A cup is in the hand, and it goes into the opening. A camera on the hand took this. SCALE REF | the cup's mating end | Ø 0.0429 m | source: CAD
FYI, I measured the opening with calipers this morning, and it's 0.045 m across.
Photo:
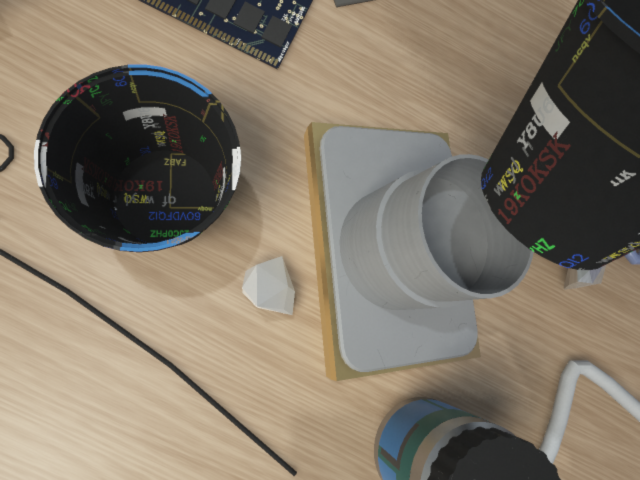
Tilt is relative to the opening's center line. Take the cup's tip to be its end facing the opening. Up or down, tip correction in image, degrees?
Up 26°

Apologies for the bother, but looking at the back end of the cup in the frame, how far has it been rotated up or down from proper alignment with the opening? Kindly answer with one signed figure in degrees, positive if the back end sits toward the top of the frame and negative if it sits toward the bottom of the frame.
+26°

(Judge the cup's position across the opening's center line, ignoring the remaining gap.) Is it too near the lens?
No

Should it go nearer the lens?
Yes

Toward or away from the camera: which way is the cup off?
Away from the camera
